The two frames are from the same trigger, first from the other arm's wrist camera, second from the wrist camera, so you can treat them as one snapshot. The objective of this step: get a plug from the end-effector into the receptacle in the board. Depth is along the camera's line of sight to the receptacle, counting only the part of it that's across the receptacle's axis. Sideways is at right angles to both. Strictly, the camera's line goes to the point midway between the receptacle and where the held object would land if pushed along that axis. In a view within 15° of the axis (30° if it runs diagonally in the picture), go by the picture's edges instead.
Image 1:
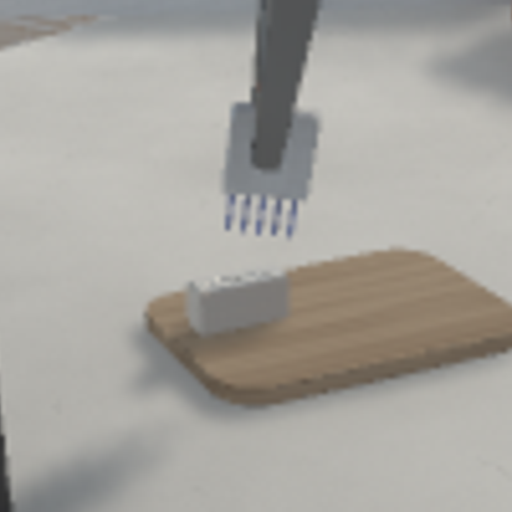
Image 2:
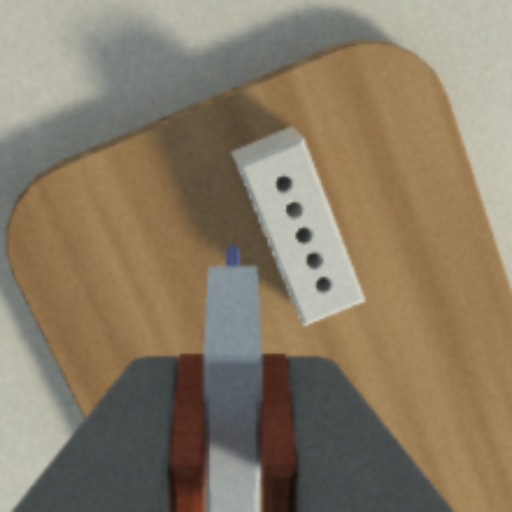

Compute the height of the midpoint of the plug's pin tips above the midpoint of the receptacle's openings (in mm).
10.2

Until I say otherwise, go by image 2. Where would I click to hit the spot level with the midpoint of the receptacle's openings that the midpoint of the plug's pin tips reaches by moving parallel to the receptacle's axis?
[224, 274]

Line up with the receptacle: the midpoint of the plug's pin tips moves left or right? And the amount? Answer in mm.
8.0 mm right

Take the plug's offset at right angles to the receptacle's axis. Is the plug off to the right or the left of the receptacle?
It's off to the left.

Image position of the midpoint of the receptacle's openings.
[303, 235]

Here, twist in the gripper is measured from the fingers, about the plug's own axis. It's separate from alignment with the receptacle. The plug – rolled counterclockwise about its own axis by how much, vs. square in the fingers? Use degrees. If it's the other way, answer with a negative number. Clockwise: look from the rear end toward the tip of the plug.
0

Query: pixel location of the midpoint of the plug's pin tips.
[232, 308]

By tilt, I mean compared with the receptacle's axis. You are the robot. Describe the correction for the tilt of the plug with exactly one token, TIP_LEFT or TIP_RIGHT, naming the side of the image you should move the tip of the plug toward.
TIP_LEFT

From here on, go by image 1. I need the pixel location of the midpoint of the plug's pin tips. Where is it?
[258, 233]

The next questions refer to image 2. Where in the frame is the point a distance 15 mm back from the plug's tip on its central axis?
[232, 405]

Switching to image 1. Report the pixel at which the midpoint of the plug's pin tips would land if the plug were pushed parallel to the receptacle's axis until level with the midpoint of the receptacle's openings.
[260, 292]

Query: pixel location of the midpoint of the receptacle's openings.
[237, 277]

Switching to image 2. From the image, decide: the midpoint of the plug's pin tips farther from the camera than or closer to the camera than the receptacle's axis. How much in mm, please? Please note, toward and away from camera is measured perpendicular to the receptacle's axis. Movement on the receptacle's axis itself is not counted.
0.4 mm farther

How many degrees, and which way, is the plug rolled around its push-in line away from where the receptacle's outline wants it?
22° clockwise.

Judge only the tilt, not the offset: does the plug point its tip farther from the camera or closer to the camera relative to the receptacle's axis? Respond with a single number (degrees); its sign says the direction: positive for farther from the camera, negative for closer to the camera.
-7

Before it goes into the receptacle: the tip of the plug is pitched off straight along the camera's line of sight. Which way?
Toward the lens

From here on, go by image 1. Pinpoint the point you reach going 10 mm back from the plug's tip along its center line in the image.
[267, 174]

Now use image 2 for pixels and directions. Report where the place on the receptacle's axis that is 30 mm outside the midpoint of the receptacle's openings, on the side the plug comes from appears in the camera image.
[372, 345]
